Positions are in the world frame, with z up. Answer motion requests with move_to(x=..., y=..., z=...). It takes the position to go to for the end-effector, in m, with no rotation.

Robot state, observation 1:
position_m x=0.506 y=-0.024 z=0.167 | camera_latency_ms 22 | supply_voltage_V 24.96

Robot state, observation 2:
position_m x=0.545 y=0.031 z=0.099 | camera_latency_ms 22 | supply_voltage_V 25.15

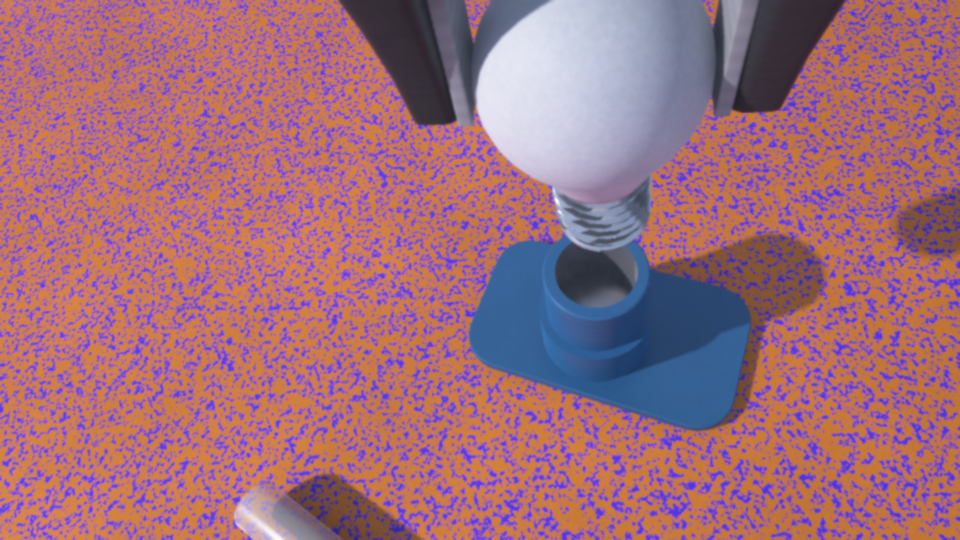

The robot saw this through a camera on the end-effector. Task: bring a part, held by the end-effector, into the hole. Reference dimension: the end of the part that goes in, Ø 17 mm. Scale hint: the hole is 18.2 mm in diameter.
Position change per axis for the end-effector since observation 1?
x=0.039 y=0.055 z=-0.068
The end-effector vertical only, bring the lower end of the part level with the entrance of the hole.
move_to(x=0.545, y=0.031, z=0.071)
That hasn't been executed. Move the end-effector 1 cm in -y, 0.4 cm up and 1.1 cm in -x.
move_to(x=0.534, y=0.021, z=0.103)
